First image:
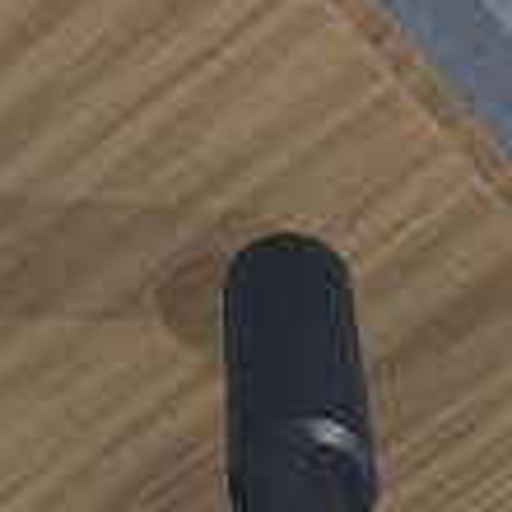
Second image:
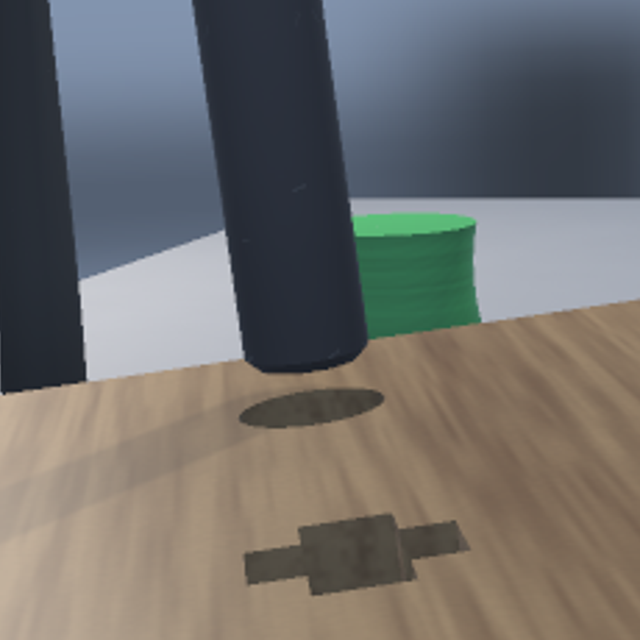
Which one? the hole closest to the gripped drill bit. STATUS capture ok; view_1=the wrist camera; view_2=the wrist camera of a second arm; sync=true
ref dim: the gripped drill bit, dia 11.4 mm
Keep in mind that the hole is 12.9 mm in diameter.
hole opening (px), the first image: (224, 316)
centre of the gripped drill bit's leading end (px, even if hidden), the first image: (287, 287)
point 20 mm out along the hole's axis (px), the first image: (226, 416)
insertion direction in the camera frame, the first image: [-0.05, -0.45, 0.89]
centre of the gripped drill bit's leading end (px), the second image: (308, 362)
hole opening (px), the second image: (311, 407)
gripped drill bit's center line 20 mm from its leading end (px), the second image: (277, 143)
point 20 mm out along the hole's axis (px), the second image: (279, 180)
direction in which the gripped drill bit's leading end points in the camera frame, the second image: [0.14, 0.98, 0.12]
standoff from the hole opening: 2.6 mm
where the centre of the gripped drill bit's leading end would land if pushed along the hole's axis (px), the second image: (312, 389)
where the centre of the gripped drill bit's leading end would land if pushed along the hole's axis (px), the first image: (286, 276)

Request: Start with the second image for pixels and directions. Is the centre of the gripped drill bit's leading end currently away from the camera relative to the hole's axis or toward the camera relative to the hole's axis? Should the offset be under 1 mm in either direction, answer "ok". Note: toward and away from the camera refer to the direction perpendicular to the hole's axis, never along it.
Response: away

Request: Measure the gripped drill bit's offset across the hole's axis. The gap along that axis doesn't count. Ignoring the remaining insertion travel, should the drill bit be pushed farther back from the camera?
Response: No.

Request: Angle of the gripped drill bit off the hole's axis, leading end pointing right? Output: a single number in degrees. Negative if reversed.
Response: 0

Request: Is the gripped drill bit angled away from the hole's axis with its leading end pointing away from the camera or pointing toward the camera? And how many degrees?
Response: 0°

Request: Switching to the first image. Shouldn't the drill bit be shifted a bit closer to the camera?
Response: No
